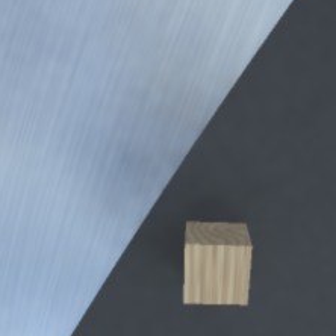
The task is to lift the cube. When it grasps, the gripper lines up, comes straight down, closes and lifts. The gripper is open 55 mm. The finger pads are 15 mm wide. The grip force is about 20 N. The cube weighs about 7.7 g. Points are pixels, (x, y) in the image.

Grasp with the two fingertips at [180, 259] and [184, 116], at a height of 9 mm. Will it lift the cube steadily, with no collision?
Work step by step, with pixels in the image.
Way in: a finger hits the cube at [184, 276].
Answer: No.
